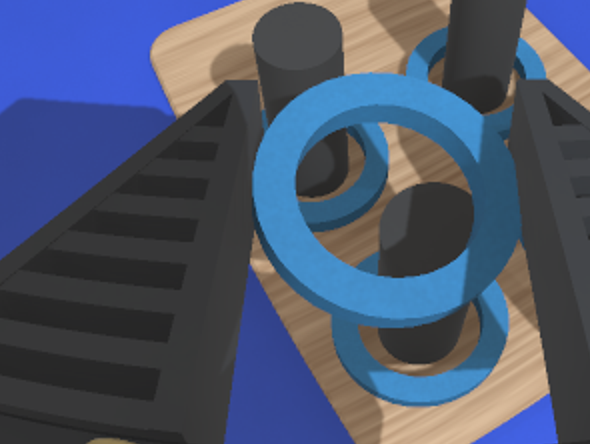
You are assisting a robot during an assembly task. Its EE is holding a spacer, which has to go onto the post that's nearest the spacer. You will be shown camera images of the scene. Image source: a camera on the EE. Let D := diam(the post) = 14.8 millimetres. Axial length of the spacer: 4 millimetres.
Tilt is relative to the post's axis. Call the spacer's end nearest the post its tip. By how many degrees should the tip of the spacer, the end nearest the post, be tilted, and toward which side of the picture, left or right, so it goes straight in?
12° to the right
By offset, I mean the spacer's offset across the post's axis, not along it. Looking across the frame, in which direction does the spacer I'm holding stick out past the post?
To the left.
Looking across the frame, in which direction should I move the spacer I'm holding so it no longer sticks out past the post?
To the right.
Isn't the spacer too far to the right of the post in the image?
No
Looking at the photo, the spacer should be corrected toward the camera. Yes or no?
No
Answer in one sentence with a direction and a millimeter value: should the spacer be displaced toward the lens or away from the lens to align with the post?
It should be displaced 3 mm away from the lens.
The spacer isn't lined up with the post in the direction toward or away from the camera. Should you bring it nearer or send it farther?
Farther
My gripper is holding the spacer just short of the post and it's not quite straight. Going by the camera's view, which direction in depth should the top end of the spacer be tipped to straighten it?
Away from the camera
